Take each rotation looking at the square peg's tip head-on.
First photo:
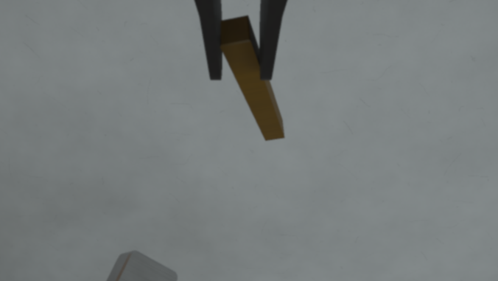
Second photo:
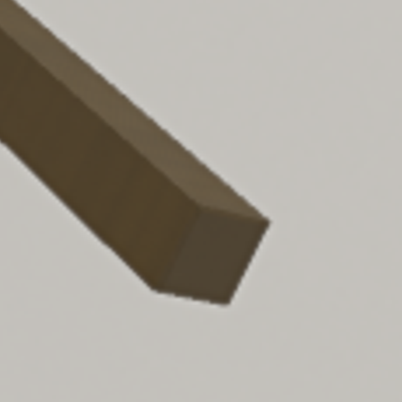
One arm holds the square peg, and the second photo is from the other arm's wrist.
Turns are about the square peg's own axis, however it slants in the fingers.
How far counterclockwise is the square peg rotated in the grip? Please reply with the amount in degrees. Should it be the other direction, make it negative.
-4
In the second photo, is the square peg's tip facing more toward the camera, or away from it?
toward
